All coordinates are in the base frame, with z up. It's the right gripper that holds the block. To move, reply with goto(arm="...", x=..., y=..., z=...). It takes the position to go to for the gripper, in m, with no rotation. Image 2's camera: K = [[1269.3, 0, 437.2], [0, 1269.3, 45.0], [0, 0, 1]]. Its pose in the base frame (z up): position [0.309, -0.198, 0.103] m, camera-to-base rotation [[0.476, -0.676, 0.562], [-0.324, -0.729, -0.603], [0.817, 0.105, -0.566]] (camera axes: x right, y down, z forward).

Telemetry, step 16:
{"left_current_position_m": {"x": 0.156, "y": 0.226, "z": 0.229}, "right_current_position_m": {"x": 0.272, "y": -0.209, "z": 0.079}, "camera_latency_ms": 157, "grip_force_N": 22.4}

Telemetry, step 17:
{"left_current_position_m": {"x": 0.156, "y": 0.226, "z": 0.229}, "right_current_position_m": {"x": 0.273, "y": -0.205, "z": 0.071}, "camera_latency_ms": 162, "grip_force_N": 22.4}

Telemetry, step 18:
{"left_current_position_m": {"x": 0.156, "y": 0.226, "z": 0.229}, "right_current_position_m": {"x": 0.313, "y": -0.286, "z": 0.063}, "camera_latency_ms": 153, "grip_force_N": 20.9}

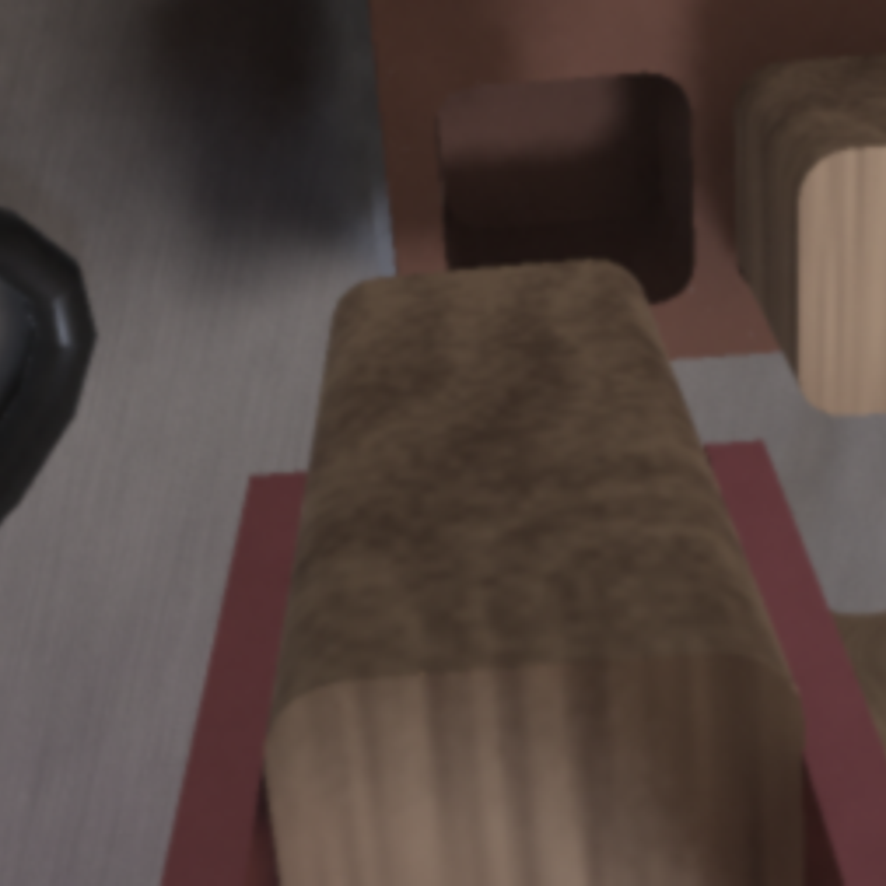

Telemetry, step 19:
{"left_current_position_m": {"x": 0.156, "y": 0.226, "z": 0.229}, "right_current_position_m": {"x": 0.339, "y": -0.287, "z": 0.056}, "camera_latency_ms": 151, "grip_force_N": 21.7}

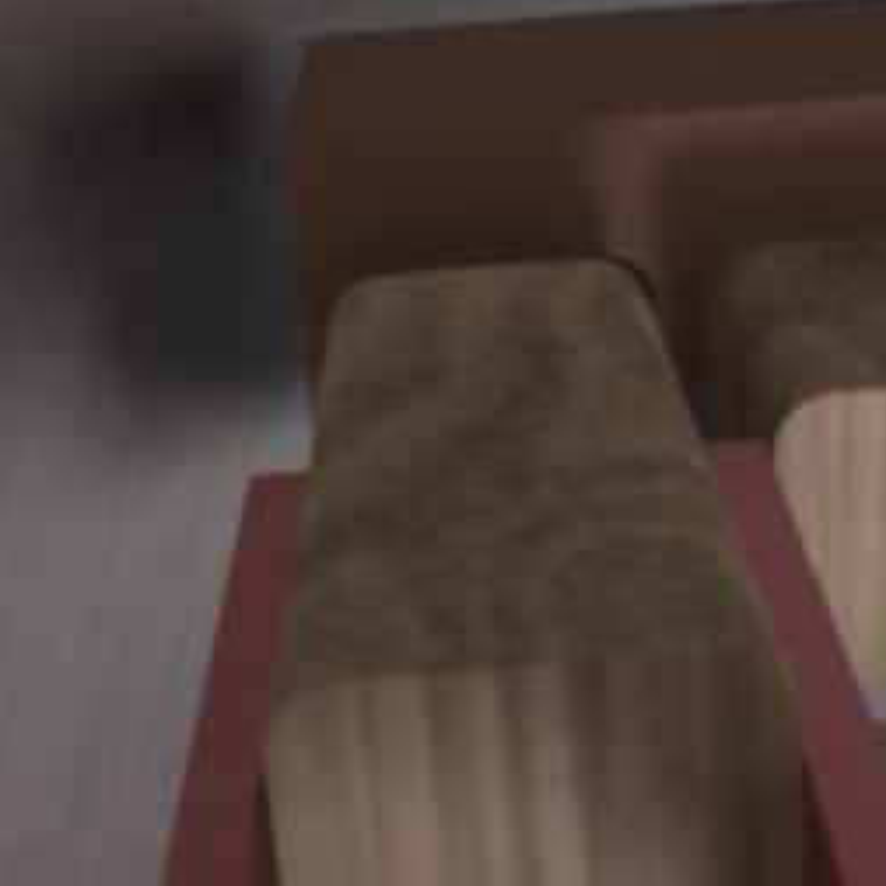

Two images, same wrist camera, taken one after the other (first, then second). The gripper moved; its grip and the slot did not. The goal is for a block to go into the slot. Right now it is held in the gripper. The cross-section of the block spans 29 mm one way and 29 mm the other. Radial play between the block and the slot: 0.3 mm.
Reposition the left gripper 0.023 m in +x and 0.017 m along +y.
goto(arm="left", x=0.179, y=0.243, z=0.229)
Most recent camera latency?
151 ms
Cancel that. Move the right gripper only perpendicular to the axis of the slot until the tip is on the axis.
goto(arm="right", x=0.338, y=-0.292, z=0.058)
